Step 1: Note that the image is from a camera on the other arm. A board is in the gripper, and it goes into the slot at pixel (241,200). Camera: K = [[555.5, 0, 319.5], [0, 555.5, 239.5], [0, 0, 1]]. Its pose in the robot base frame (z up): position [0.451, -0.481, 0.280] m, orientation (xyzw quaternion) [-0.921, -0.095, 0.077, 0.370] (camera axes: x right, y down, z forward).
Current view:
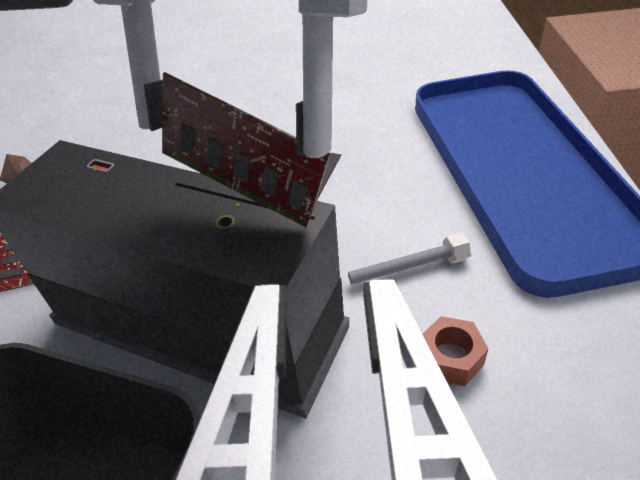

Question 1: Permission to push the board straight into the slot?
No. Swing the board's upper end 15° left and 9° farther from the camera, pivoting on its leading end. Move the board 2.5 mm right and 6.5 mm farther from the camera. Then slide it straight in.
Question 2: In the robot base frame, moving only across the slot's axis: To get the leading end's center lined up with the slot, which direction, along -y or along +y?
+y
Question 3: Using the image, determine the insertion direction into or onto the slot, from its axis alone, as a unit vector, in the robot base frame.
[0.00, 0.00, -1.00]
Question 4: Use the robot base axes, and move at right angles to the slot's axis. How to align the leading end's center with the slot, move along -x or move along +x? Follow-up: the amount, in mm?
0.8 mm -x
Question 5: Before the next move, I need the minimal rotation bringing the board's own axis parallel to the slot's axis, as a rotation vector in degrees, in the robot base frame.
[-1, -17, 0]
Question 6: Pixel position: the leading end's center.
(233, 189)
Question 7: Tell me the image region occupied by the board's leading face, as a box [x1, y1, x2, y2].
[164, 153, 304, 226]
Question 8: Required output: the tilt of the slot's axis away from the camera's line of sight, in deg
50
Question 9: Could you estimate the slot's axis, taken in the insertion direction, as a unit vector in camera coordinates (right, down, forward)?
[0.07, 0.70, 0.71]
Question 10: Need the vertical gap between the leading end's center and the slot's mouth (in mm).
13.1
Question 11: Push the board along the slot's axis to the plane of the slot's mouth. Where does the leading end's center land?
(238, 209)
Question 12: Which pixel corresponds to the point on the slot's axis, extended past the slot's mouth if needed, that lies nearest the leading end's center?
(236, 179)
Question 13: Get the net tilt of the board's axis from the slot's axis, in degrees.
17
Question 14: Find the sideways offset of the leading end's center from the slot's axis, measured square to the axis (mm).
6.9
